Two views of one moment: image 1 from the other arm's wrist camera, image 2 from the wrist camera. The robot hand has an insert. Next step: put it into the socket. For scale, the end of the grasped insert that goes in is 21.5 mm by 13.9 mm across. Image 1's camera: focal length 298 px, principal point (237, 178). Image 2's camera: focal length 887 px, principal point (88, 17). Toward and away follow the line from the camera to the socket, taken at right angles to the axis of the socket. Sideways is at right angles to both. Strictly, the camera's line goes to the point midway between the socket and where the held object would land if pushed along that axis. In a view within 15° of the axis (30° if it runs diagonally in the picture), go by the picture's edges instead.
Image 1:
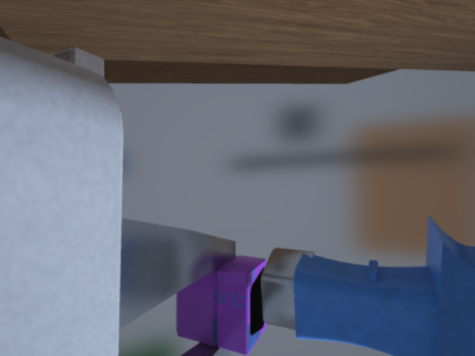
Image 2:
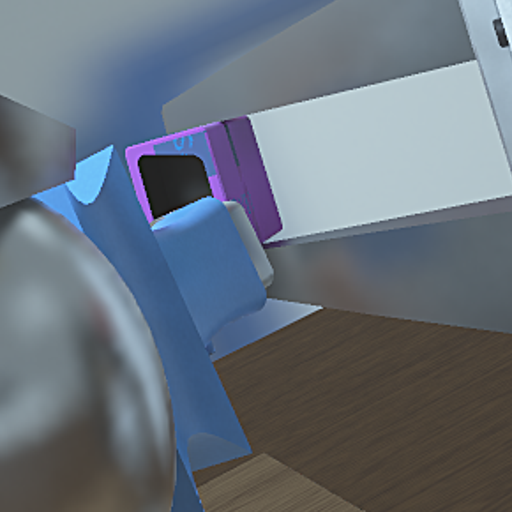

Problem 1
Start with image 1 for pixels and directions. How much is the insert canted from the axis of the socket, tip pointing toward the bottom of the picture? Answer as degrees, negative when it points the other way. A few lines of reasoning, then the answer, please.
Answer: Tip at (269, 288)
30 mm back along its center line: (379, 306)
If it were straight, that would be at (379, 306)
The difference has a component of 0.0 px toward the top of the picture
At about 4.12 px/mm, that's 0.0 / 4.12 = 0.0 mm
Its back end leans asin(0.0 / 30) = 0° that way
=> 0
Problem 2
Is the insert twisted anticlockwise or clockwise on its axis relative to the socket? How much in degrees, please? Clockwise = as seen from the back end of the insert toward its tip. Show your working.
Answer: Across its tip, its midline runs from (267, 257) to (271, 317)
Matched to the socket, that would run from (269, 255) to (269, 320)
So it's rolled about 10° anticlockwise
=> 10° anticlockwise
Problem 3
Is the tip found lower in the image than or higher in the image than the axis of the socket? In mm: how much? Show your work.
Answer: Tip at (269, 288), socket at (257, 303)
Gap along the axis ≈ 7.5 mm
Pushed straight in, it lands at (246, 284)
Its miss has a component of 17.1 px toward the top of the picture
Scale that way ≈ 3.25 px/mm
Offset = 17.1 / 3.25 = 5.3 mm
=> 5.3 mm higher
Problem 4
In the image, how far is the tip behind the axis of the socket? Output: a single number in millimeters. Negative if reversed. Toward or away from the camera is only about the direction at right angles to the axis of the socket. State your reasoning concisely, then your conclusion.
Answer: Image 1: tip at (269, 288), socket at (257, 303)
Image 2: tip at (227, 251), socket at (180, 201)
Let g be the gap along the axis, d the offset away from image 1's camera, and s the offset downward in image 1
s ≈ -5.3 mm
In image 1 it looks 2.8 mm out along the axis: 0.95 g + 0.32 d + 0.01 s = 2.8
In image 2 it looks -4.3 mm out along the axis: 0.44 g + 0.76 d - 0.49 s = -4.3
Solving: g = 7.5 mm, d = -13.4 mm
=> -13.4
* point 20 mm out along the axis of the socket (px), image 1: (317, 315)
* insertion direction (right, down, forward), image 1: [-0.91, -0.01, 0.42]
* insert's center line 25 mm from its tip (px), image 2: (173, 285)
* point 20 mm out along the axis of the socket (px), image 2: (137, 220)
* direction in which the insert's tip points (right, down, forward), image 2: [0.49, 0.01, 0.87]
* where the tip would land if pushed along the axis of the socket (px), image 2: (241, 242)
